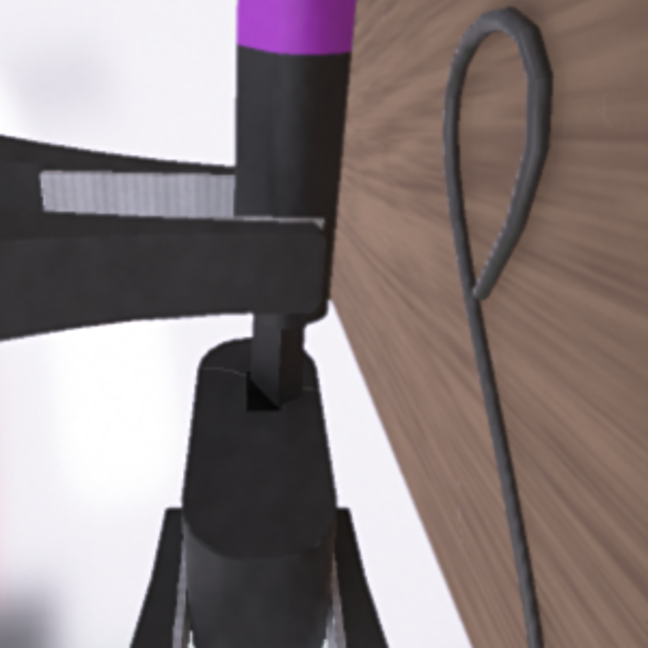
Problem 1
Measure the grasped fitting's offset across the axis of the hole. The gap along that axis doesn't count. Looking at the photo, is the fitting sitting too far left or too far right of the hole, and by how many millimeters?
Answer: Too far right, 1.1 mm
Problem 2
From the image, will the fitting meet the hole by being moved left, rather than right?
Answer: Yes
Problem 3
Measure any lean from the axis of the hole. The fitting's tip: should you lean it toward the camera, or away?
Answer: away
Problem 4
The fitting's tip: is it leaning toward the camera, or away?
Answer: toward
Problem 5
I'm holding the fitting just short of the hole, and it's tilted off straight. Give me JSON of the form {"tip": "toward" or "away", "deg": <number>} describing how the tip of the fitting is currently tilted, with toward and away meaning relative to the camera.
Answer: {"tip": "toward", "deg": 2.3}
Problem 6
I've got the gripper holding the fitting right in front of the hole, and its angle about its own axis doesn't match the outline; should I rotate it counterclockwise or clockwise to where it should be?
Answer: Rotate it 31.5° clockwise.
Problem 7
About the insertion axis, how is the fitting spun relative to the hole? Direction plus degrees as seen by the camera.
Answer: CCW 31.5°
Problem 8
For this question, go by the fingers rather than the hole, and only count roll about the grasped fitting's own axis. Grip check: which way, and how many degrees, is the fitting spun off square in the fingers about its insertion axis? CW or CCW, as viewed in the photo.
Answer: CCW 31.5°
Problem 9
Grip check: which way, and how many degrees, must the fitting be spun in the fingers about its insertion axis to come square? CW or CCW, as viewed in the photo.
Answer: CW 31.5°
